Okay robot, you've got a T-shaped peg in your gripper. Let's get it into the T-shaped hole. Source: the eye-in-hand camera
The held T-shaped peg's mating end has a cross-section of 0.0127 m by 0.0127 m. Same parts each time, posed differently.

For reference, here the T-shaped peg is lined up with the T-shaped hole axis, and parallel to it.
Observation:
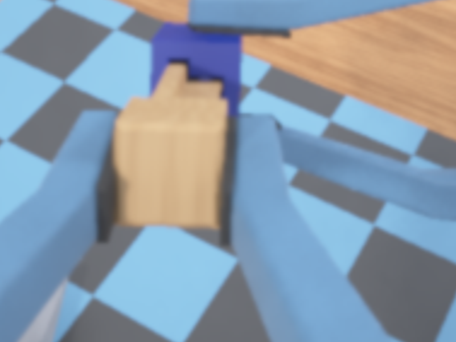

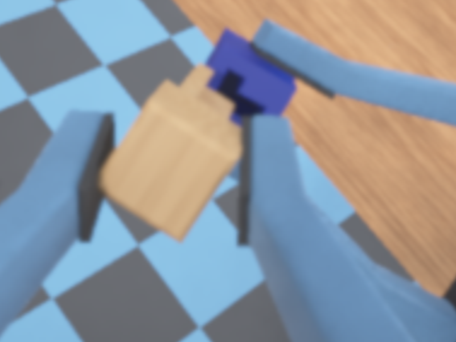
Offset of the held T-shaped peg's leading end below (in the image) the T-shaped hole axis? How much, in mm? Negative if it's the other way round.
-4.7
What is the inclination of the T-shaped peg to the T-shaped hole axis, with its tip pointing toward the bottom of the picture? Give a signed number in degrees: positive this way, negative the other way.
+2
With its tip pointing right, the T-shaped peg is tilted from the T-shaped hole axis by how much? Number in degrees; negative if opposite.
+3
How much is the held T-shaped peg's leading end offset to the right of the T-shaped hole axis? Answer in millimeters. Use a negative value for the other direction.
-7.3
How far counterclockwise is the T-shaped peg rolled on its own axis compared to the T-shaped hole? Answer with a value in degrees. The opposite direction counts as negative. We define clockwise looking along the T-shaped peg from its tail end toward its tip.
-3
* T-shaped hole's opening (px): (237, 104)
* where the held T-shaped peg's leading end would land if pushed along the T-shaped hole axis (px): (209, 87)
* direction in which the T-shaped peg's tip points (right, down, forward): [0.03, -0.10, 0.99]
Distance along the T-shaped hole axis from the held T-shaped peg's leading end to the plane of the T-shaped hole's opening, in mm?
Hard to tell when looking along the axis: roughly 0 to 17 mm. A look from the side would settle it.

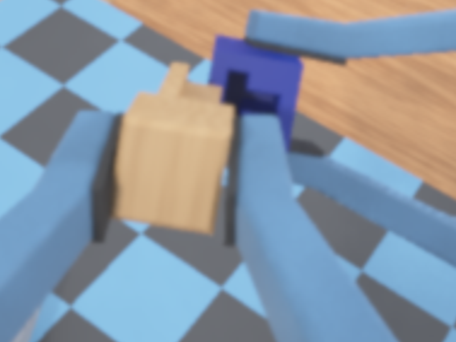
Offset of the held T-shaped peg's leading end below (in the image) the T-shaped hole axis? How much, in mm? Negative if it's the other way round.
-3.0
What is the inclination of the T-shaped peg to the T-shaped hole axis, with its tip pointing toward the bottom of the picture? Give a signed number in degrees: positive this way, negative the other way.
-2
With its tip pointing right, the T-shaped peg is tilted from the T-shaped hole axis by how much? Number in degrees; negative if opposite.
+1
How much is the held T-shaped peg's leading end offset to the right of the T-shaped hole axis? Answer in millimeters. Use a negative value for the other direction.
-13.7
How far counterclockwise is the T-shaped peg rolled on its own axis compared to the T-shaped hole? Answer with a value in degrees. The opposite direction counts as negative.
0
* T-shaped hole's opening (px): (250, 102)
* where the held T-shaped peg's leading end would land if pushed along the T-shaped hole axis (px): (194, 90)
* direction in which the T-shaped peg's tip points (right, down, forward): [-0.03, -0.13, 0.99]
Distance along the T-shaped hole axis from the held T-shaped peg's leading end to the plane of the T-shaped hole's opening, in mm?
Hard to tell when looking along the axis: roughly 0 to 6 mm. A look from the side would settle it.

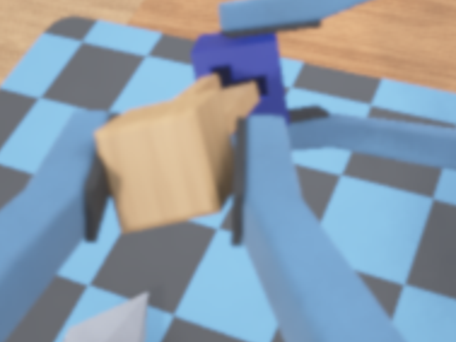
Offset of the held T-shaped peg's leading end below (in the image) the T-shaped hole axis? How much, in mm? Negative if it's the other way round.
-0.8
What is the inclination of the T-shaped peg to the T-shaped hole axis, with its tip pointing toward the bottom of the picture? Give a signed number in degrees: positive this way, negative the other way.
+1
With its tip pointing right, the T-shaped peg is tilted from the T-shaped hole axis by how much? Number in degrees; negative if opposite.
+10
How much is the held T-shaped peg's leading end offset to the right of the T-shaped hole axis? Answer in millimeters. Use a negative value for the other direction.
-1.9
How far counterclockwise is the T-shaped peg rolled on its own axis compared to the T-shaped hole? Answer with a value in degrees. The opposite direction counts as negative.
+6
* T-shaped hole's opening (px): (240, 89)
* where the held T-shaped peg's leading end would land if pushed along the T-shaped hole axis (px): (233, 87)
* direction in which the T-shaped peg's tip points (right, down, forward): [0.14, -0.11, 0.99]
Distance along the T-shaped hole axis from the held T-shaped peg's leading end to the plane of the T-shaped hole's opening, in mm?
Hard to tell when looking along the axis: roughly 0 to 17 mm. A look from the side would settle it.

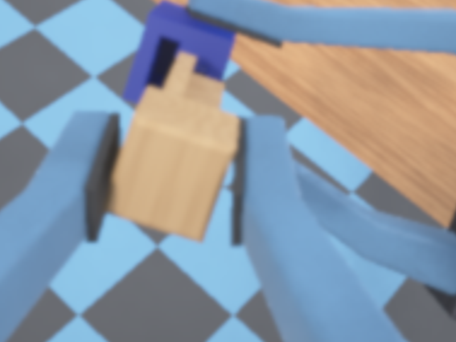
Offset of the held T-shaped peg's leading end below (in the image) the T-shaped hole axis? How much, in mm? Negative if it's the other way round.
+2.1
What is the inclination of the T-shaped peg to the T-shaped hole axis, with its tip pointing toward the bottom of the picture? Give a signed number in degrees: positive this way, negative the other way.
-2
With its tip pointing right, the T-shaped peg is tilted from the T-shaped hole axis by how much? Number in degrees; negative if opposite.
+1
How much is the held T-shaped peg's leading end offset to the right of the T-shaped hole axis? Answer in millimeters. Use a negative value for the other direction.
+5.1
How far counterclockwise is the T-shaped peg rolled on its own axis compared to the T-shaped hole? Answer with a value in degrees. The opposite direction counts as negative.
-1
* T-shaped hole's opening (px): (178, 70)
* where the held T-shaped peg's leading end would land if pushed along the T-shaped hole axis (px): (198, 78)
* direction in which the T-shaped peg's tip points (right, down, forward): [-0.02, -0.17, 0.98]
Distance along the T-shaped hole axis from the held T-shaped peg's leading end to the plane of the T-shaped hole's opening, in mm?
Hard to tell when looking along the axis: roughly 0 to 11 mm. A look from the side would settle it.

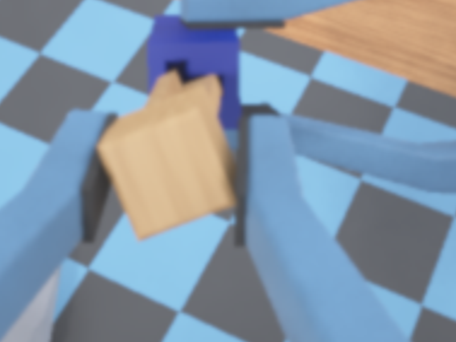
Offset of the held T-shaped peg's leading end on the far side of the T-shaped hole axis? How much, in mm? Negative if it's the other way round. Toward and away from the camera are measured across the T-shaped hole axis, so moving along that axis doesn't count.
0.0
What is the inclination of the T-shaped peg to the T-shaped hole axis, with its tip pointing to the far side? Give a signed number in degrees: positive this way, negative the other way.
+4
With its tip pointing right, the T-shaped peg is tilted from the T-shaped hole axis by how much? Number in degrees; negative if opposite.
+3
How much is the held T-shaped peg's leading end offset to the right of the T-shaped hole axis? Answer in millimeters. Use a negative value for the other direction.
-0.2
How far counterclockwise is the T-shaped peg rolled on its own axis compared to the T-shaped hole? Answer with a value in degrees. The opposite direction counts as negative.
+20
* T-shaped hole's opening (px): (194, 87)
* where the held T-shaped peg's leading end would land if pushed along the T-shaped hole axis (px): (193, 87)
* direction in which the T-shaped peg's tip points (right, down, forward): [-0.03, -0.13, 0.99]
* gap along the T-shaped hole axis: 2.8 mm
